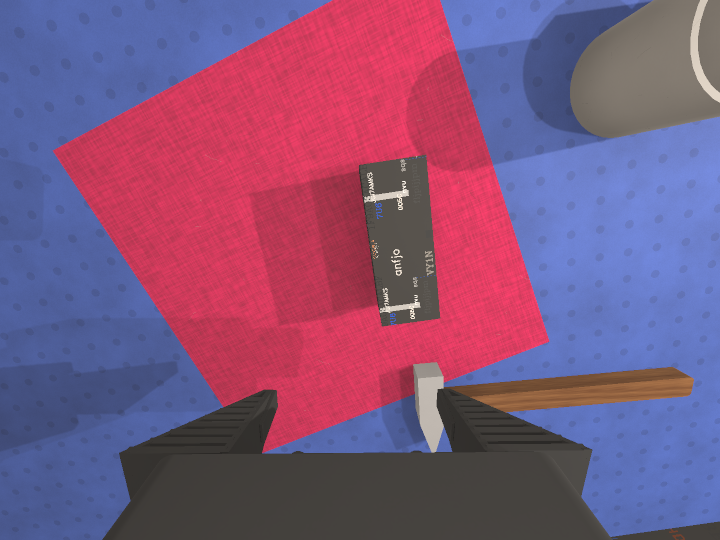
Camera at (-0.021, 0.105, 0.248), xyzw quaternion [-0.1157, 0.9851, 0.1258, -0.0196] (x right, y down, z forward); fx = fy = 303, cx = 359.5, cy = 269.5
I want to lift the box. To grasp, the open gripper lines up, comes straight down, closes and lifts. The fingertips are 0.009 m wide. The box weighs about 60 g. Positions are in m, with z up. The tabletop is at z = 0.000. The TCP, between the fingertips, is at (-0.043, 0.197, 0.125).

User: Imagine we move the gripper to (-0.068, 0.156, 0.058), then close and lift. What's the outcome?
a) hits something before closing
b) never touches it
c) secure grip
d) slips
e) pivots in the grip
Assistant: b
